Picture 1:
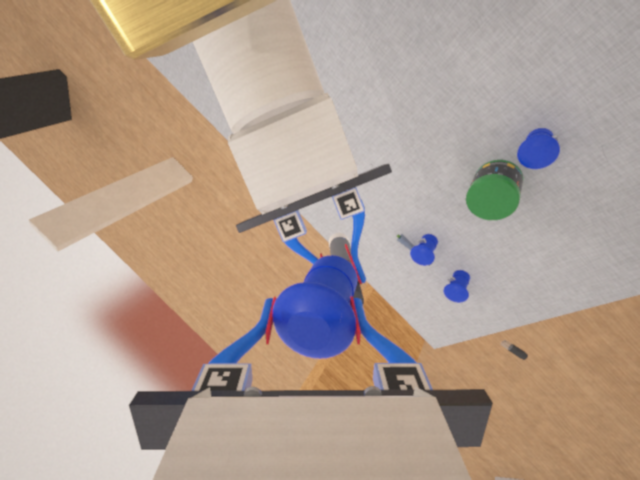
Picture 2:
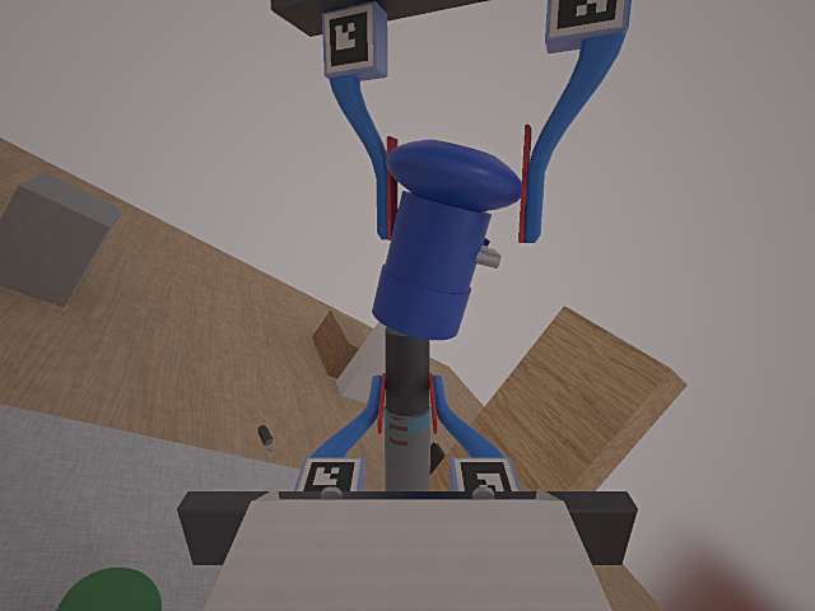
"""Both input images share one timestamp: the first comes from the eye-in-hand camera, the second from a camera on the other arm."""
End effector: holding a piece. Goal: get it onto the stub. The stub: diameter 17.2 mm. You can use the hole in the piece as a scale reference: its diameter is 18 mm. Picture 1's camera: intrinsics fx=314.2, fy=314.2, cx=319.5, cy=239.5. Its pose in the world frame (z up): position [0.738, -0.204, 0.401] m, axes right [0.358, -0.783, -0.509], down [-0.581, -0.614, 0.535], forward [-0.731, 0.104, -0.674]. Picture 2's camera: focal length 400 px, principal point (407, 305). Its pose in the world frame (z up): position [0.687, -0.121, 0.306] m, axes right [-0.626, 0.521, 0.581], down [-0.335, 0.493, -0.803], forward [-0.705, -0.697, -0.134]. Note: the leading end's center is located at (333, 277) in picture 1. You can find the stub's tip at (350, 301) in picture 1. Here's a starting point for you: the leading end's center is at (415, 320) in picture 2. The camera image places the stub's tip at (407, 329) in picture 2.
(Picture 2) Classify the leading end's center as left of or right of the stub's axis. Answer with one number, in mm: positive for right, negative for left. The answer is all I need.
+3
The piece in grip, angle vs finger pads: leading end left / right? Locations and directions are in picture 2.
left
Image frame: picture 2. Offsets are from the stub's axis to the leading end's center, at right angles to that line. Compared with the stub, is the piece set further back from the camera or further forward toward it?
Further forward
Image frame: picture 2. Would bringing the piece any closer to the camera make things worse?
Yes
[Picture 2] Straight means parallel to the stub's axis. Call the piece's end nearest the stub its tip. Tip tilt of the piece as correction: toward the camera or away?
As correction, the tip should be tilted 6° toward the camera.
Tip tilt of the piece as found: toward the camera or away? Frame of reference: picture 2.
As found, the tip is tilted 6° away from the camera.
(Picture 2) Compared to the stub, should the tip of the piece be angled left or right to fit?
Right.
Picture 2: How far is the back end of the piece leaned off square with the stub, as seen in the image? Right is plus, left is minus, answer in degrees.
14°
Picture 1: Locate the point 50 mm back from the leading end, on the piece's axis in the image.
(309, 329)
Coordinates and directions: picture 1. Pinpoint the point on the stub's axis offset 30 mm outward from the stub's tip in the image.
(356, 331)
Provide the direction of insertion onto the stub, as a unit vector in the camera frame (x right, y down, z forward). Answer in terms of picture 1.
[-0.02, -0.36, 0.93]
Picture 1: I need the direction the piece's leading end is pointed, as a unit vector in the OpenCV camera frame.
[0.25, -0.34, 0.91]
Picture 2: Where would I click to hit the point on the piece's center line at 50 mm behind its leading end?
(460, 154)
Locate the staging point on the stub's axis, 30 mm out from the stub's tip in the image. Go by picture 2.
(407, 250)
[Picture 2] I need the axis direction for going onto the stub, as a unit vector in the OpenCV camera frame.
[0.00, 0.98, 0.21]
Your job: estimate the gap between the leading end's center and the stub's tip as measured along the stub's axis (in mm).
10 mm
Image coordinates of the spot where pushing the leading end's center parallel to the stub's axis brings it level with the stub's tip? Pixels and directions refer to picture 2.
(414, 351)
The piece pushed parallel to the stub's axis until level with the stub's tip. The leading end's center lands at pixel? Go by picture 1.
(332, 269)
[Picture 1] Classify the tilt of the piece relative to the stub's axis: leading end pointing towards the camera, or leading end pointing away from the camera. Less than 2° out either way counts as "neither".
away
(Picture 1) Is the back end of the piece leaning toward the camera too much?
Yes
